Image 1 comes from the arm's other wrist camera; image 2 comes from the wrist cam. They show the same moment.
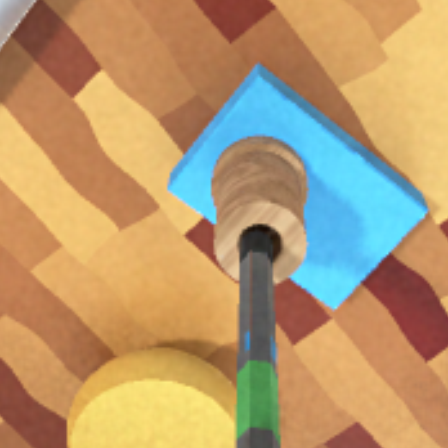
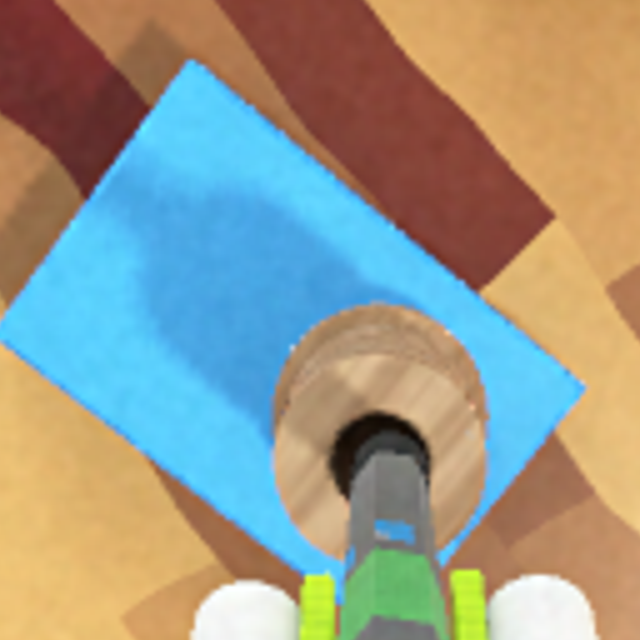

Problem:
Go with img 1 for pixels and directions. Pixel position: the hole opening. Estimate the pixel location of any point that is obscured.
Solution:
[260, 245]
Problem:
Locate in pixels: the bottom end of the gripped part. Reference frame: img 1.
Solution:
[256, 243]
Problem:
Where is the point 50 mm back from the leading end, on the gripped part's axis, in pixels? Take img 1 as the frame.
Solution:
[257, 354]
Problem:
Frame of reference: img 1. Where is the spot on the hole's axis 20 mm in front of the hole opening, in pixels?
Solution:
[261, 283]
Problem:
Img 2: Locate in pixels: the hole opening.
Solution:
[380, 464]
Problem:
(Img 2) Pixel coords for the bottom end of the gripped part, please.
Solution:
[390, 468]
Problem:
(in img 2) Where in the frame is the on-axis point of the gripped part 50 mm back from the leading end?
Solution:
[393, 572]
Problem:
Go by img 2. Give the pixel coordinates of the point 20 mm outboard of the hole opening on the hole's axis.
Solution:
[380, 498]
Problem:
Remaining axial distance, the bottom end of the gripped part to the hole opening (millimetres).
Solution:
0.2 mm
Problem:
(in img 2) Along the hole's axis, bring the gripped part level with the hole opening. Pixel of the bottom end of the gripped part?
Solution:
[390, 467]
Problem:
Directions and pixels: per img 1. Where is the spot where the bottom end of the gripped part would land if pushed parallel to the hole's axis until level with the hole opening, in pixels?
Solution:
[256, 243]
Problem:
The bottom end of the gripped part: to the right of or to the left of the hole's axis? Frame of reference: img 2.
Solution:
Right
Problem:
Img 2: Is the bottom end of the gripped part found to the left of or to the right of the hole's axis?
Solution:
Right
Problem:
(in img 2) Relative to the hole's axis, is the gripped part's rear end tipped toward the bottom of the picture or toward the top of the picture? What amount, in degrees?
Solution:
0 degrees
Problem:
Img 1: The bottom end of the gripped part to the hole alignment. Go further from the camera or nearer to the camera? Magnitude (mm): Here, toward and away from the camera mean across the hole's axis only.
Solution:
Further, 0.4 mm
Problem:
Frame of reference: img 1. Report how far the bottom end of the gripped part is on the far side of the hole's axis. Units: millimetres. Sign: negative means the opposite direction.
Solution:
-0.4
